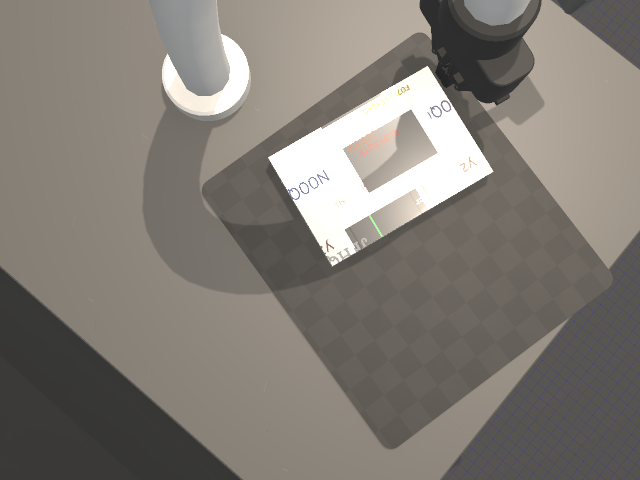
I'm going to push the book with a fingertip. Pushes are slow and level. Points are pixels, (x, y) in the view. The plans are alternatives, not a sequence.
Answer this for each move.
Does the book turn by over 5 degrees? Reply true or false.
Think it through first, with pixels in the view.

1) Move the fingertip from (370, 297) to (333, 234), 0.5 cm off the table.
Center of mass: (379, 166)
Looking along the push, its line passes 7.6 cm left of the center of mass.
Pushing on the left turns it clockwise.
Answer: true

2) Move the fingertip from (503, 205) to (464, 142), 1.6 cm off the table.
Center of mass: (379, 166)
Looking along the push, its line passes 8.6 cm right of the center of mass.
Pushing on the right turns it counterclockwise.
Answer: true

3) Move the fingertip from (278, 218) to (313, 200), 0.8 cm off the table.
Center of mass: (379, 166)
Looking along the push, its line passes 0.1 cm left of the center of mass.
That leaves almost no lever to turn it.
Answer: false
